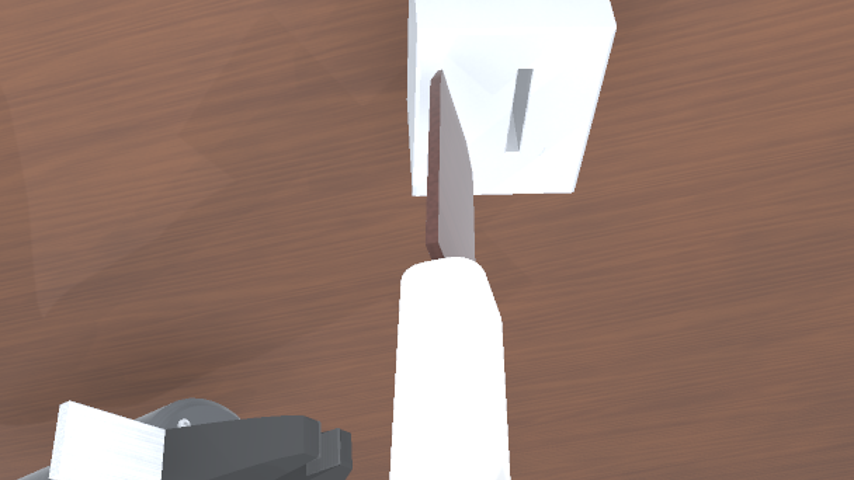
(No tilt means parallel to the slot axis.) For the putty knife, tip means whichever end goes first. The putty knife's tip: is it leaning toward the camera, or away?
away
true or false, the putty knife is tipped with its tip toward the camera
false
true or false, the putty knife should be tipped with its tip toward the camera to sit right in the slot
true
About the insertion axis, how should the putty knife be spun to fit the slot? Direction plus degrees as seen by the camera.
CW 18°
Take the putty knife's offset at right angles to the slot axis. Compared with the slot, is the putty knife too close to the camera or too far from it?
Too close
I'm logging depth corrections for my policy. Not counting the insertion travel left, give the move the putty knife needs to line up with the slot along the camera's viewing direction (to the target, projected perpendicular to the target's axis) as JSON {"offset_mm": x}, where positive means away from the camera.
{"offset_mm": 8.7}
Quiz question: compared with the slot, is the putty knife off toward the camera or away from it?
Toward it
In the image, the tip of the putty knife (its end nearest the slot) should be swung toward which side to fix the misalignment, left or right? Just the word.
left
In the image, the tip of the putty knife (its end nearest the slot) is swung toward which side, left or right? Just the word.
right
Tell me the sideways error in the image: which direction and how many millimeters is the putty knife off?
Left, 14.7 mm
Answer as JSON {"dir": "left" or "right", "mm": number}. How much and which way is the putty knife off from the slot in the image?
{"dir": "left", "mm": 14.7}
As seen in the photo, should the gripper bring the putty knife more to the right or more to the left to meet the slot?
It should bring it more to the right.
